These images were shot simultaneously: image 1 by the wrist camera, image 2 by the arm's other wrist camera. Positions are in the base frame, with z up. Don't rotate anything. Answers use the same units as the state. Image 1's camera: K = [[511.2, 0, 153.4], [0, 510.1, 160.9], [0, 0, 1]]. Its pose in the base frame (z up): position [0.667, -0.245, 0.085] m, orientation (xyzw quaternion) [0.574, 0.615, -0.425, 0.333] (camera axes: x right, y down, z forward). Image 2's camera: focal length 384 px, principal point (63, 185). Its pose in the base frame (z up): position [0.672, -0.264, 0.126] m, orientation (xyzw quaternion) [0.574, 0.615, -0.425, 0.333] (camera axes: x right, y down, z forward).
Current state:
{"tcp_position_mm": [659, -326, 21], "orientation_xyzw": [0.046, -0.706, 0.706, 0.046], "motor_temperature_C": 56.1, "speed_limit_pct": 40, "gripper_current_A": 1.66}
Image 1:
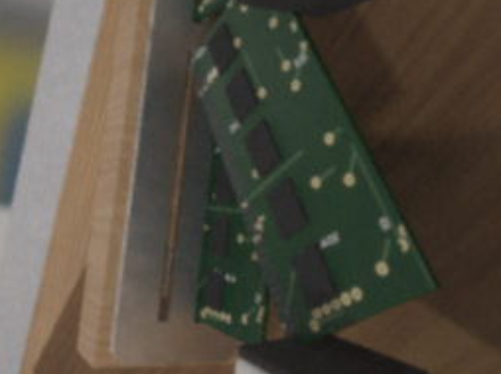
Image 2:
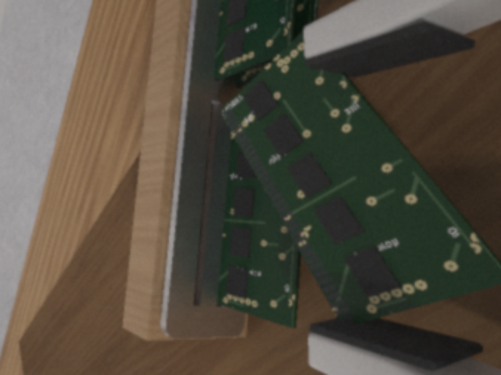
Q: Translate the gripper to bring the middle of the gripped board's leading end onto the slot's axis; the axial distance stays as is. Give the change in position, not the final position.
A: [0, 0, 0]

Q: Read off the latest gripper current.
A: 1.66 A
